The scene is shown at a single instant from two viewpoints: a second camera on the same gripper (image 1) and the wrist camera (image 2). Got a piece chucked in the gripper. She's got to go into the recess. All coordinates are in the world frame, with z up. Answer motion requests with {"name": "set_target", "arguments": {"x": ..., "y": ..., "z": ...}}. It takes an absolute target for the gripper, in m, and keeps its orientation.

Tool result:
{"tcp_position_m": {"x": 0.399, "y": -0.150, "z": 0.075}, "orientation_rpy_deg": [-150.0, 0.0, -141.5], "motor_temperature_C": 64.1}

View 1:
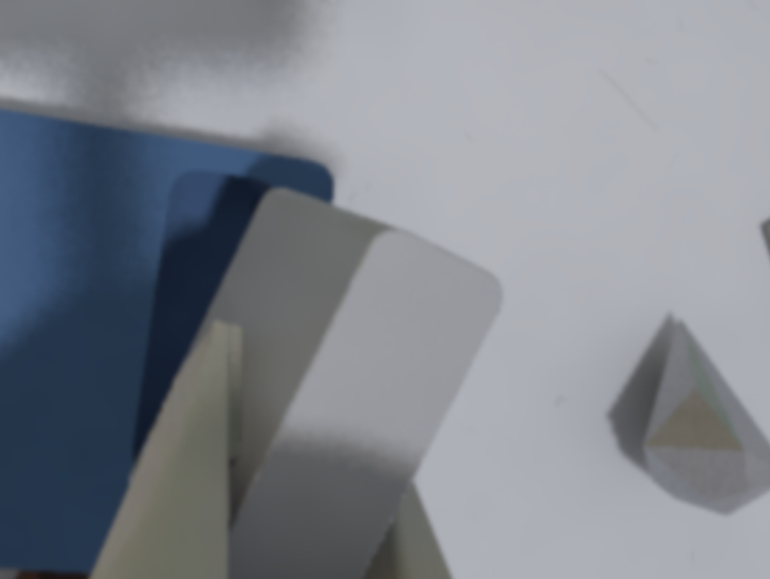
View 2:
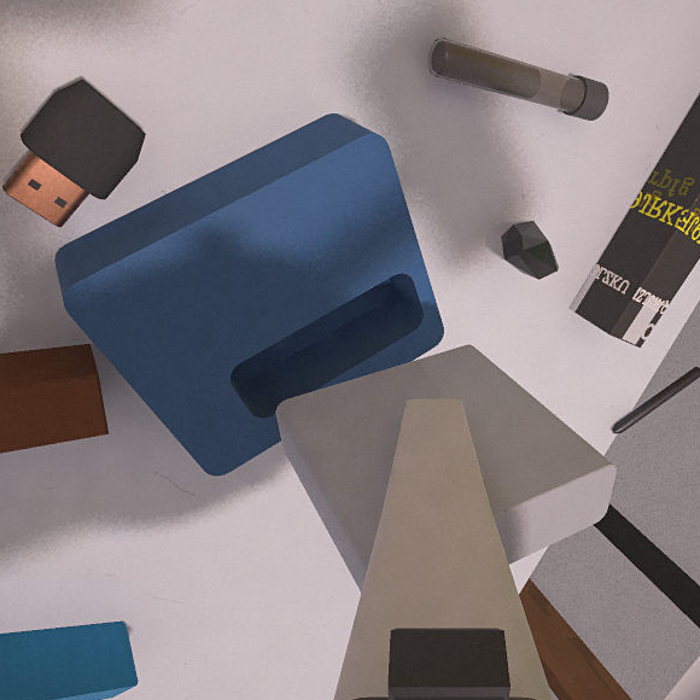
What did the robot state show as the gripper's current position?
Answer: {"x": 0.399, "y": -0.150, "z": 0.075}
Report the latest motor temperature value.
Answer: 64.1 C
